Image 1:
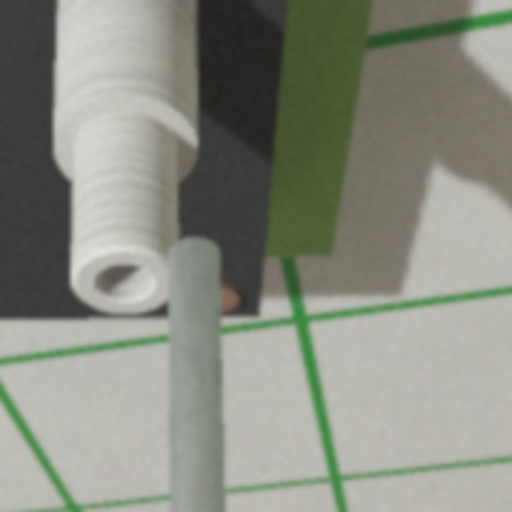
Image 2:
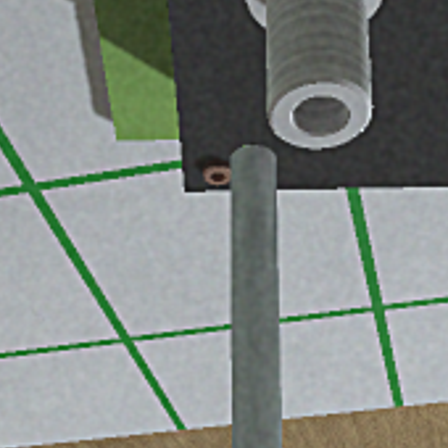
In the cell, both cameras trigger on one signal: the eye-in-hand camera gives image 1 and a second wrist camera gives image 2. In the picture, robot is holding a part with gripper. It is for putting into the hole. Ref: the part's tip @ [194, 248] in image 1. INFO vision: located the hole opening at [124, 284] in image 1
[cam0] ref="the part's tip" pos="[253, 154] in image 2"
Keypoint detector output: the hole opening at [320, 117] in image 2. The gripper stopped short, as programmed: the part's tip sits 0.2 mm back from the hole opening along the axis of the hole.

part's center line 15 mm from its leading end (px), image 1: [196, 392]
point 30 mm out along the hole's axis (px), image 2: [330, 395]
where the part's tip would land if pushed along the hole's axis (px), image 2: [253, 153]
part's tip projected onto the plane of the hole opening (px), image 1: [194, 246]
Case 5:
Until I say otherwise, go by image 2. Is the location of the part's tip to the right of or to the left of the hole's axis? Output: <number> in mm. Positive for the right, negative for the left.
-6.7
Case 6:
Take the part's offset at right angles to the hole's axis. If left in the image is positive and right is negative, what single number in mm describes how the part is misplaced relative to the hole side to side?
+6.7 mm
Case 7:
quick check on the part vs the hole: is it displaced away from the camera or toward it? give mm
away from the camera, 4.9 mm
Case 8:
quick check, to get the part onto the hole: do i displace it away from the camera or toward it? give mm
toward the camera, 4.9 mm
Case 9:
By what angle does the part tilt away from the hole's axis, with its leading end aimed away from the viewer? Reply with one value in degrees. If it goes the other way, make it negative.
0.0
